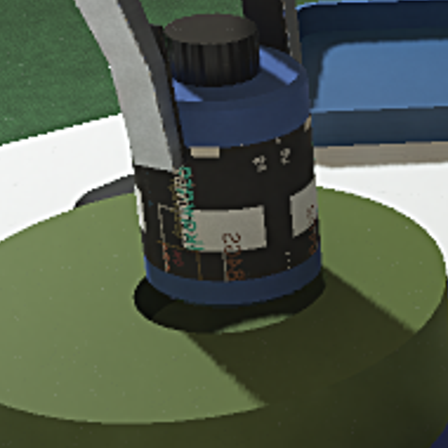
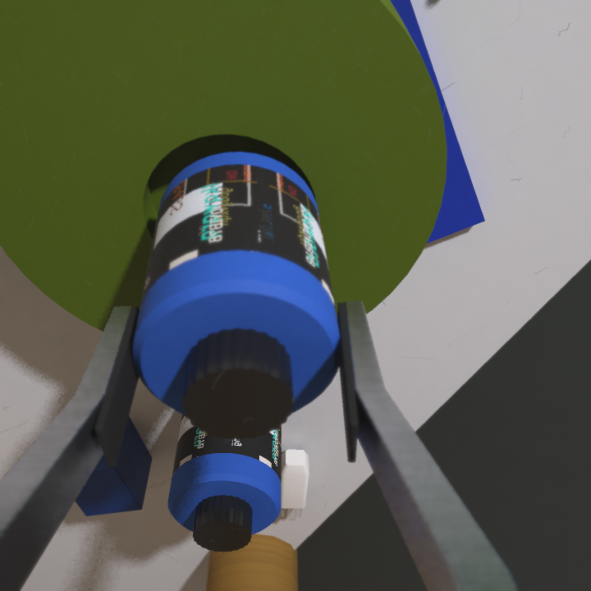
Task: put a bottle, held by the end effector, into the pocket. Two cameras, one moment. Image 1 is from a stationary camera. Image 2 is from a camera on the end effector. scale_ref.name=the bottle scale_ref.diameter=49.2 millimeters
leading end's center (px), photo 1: x=235, y=271
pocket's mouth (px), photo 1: x=231, y=286
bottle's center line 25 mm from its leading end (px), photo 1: x=227, y=192
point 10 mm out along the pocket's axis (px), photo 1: x=226, y=255
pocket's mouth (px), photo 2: x=230, y=215
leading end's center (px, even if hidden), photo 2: x=239, y=221
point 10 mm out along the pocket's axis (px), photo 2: x=228, y=233
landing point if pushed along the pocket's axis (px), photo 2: x=240, y=215
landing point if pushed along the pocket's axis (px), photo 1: x=236, y=282
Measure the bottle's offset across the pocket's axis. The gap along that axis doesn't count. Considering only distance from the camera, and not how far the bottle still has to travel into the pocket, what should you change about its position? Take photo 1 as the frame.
Move it closer to the camera
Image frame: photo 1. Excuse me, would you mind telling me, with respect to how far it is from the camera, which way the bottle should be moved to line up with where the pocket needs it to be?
Nearer the camera
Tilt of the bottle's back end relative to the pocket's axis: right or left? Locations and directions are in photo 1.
right
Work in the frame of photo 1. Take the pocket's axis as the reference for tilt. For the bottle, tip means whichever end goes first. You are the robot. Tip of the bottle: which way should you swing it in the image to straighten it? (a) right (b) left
a
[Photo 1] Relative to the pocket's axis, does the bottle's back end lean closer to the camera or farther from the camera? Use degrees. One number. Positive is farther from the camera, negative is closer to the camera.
1.2
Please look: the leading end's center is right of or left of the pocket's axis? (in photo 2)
right
